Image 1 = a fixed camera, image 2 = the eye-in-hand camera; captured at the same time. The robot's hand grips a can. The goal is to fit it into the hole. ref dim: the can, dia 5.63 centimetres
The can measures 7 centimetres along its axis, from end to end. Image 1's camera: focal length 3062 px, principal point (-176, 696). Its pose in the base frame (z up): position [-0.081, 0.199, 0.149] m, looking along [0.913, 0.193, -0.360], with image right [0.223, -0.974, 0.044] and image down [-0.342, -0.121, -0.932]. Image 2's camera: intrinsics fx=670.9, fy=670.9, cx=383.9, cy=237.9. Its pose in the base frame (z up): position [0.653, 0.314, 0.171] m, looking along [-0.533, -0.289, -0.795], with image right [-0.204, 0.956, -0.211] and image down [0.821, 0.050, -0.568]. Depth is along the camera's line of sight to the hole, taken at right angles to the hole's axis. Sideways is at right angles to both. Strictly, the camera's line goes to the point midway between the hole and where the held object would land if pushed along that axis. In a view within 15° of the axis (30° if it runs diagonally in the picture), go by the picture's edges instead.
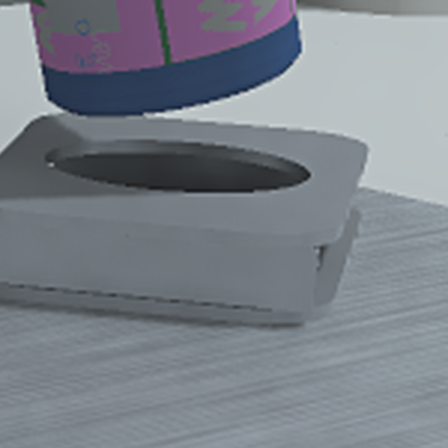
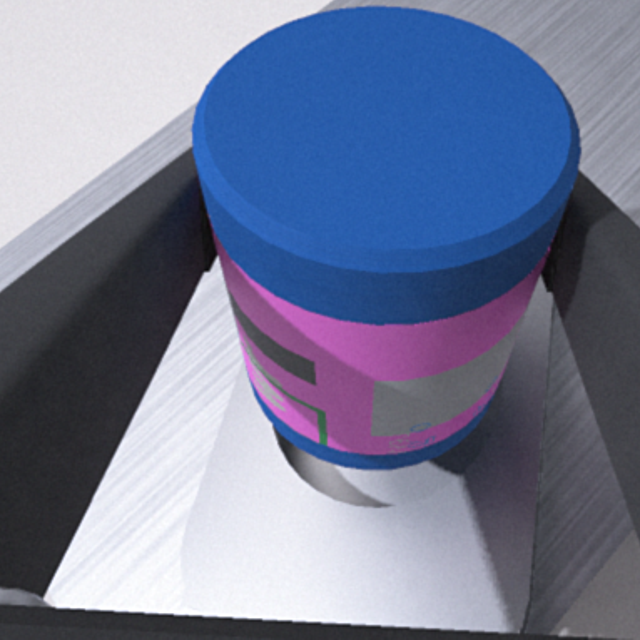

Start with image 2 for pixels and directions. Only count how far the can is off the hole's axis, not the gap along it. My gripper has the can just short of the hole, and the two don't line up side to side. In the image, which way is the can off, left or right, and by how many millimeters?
Right, 2.0 mm
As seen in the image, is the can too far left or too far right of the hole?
Too far right
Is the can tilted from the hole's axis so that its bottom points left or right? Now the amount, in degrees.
Left, 15°
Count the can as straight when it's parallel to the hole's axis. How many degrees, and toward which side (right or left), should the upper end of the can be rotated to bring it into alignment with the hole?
15° to the left
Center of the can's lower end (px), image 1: (174, 79)
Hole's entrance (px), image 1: (177, 165)
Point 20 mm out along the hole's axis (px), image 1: (185, 74)
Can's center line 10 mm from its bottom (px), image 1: (167, 35)
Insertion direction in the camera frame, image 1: [-0.04, 0.93, 0.36]
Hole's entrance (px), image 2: (382, 383)
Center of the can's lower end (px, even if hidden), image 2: (374, 349)
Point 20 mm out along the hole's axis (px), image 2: (363, 348)
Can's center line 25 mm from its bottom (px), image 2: (378, 285)
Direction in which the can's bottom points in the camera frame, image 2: [-0.04, 0.63, 0.78]
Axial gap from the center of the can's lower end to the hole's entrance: 18.9 mm
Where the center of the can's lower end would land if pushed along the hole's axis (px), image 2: (391, 382)
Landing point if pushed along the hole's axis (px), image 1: (167, 164)
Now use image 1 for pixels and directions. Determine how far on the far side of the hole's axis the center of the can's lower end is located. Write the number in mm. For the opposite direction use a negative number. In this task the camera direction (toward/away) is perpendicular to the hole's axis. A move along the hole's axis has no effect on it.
-0.3
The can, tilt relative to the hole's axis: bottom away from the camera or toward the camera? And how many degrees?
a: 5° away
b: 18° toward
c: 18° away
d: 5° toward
a
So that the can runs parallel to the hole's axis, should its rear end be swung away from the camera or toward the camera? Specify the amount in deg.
Away, 5°
